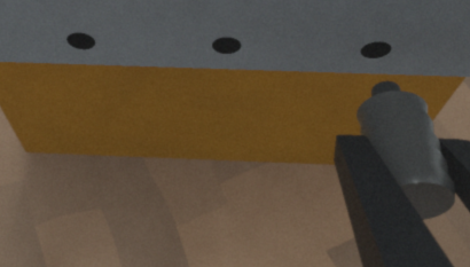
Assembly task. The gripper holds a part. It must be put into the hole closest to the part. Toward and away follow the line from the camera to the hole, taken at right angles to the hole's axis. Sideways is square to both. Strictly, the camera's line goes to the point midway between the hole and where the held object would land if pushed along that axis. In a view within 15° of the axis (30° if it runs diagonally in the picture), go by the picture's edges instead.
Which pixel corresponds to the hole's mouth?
(375, 50)
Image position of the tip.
(385, 89)
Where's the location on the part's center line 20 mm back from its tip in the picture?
(404, 159)
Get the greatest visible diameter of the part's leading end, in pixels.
30
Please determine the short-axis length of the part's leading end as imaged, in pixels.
18
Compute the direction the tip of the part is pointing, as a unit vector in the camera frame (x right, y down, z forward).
[0.09, -0.65, 0.76]
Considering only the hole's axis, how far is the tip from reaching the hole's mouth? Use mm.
13.8 mm
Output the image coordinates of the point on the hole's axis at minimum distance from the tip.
(386, 95)
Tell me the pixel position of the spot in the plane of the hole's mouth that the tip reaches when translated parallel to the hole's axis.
(375, 44)
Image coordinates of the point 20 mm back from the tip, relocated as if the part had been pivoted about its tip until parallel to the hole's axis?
(403, 167)
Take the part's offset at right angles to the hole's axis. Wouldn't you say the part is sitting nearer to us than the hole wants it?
Yes
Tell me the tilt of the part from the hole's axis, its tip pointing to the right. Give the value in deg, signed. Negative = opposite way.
-2
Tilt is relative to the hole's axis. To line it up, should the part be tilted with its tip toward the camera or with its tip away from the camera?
Tilt it 10° with its tip toward the camera.
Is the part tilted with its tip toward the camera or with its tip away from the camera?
It's tilted 10° with its tip away from the camera.
